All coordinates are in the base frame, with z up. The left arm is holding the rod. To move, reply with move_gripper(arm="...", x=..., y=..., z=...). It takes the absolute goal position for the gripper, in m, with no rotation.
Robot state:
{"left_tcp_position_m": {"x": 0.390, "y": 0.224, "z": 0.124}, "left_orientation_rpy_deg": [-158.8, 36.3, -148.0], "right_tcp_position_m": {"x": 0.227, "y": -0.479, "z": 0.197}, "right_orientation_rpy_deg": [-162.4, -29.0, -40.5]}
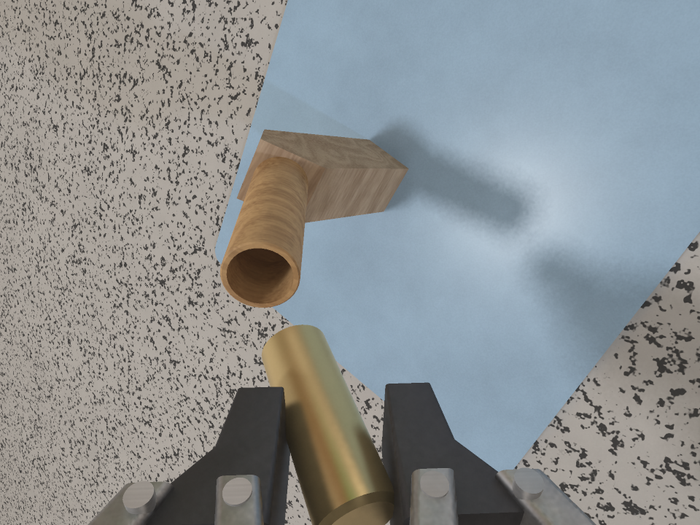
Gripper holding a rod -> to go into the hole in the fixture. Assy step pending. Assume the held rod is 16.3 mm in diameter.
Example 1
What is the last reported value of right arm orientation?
[-162.4, -29.0, -40.5]
